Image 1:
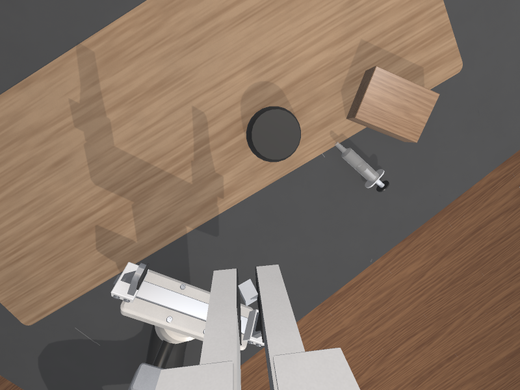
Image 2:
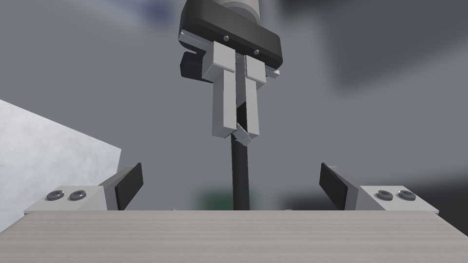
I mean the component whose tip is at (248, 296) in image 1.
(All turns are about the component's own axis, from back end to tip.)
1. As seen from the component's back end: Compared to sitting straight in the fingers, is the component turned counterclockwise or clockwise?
Counterclockwise
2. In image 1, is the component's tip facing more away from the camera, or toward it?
Away
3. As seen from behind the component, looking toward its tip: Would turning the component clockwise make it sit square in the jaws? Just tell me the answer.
Yes
